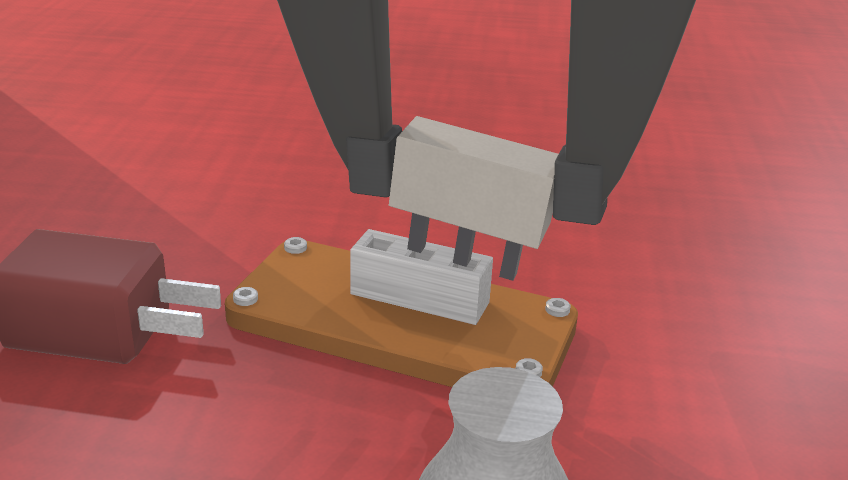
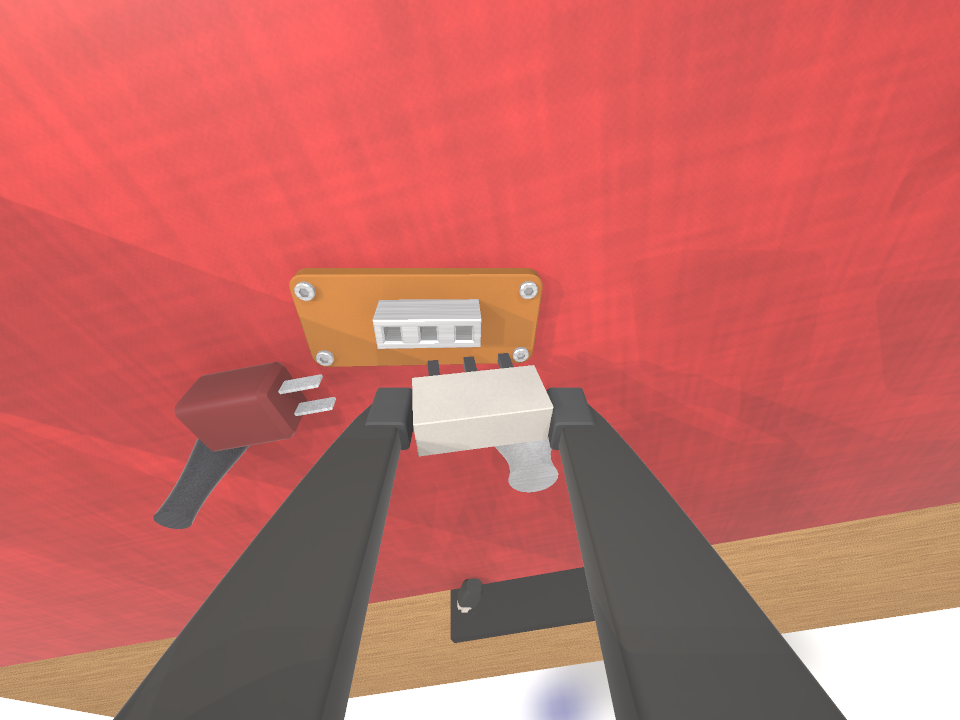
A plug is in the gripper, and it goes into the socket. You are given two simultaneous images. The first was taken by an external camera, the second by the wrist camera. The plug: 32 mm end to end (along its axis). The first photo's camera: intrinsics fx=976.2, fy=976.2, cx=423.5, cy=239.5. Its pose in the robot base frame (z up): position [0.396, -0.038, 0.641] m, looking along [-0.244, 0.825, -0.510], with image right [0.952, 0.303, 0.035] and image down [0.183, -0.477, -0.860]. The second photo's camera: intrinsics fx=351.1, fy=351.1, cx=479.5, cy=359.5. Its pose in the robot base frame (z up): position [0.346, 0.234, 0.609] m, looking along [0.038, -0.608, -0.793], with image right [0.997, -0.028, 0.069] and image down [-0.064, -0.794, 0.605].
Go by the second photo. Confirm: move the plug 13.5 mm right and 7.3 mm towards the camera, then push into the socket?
Not yet. That move goes the wrong way. Swing the plug's tail end 5° left, pivoting on its leading end. Move the plug 13.5 mm left and 7.3 mm towards the camera. Then slide it straight in.

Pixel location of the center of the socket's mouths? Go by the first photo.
(421,252)

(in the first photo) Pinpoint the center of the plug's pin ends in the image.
(461,261)

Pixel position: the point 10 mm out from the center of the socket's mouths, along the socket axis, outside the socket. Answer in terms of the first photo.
(423,218)

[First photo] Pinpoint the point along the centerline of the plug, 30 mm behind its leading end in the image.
(480,154)

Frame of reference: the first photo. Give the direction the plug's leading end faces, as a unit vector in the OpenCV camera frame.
[-0.12, 0.83, 0.54]

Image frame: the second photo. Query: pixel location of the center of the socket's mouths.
(428,334)

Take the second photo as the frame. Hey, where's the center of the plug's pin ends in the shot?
(468,360)

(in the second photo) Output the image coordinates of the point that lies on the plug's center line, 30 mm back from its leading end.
(483,426)

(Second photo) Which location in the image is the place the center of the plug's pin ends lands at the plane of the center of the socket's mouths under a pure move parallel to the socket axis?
(467,352)

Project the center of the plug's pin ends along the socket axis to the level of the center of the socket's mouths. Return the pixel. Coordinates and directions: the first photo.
(460,278)

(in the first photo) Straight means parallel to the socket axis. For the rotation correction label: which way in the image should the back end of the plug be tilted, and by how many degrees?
Left, 5°

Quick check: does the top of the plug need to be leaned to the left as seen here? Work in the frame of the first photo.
Yes.
